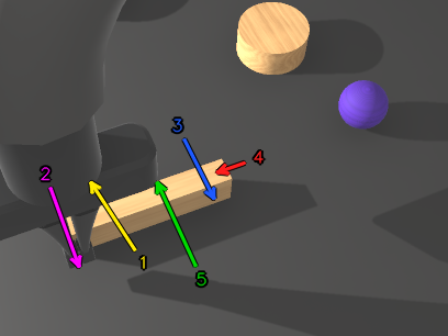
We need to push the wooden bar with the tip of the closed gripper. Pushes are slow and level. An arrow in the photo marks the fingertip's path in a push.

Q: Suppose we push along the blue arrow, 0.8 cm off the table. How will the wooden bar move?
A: It slides, and turns clockwise by about 20° (seen from above).
